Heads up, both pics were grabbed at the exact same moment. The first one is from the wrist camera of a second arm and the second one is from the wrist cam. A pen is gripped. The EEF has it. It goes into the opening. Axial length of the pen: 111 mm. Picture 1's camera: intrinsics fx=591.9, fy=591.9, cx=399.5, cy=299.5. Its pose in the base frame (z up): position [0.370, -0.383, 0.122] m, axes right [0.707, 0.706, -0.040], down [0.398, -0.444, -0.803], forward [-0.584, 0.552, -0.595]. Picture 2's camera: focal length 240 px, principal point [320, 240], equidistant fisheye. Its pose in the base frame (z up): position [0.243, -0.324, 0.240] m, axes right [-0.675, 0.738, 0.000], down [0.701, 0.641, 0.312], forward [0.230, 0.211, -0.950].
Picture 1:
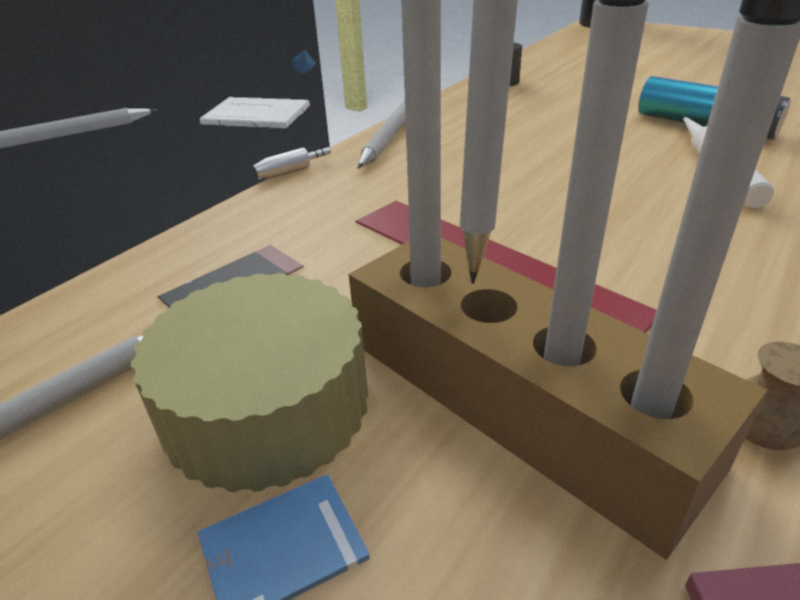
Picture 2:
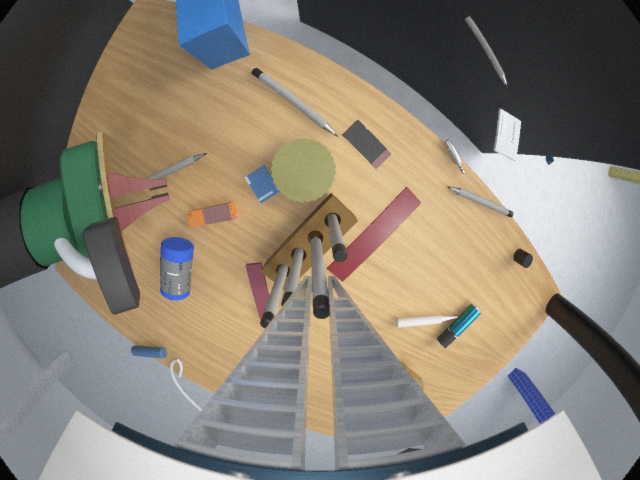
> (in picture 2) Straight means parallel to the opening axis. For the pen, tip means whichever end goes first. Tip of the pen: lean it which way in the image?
Right

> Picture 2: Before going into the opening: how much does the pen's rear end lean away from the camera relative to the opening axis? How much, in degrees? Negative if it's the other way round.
2

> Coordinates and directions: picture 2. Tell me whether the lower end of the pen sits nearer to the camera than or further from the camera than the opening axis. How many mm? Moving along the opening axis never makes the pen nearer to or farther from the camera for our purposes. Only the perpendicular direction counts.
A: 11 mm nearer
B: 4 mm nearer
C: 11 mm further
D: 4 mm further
B

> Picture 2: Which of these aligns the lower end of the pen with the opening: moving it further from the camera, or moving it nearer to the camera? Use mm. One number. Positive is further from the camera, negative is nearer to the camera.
4

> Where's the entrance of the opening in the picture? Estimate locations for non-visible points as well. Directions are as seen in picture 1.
[488, 305]

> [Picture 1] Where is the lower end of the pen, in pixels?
[472, 282]

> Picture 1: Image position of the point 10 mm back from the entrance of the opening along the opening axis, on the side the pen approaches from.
[490, 274]

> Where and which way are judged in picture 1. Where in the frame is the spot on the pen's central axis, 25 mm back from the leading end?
[480, 192]

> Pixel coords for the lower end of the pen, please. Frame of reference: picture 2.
[315, 235]

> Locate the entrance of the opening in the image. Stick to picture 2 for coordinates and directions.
[315, 238]

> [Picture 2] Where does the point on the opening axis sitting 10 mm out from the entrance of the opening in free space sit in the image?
[315, 241]

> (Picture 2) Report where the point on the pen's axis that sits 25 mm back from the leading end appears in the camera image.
[316, 246]

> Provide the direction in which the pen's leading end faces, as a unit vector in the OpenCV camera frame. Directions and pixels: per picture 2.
[-0.05, -0.35, 0.94]

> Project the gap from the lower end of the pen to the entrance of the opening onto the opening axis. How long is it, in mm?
7 mm

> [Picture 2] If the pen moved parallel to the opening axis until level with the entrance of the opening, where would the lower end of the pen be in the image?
[315, 233]

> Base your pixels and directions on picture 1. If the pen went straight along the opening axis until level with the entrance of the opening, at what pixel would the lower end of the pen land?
[471, 305]
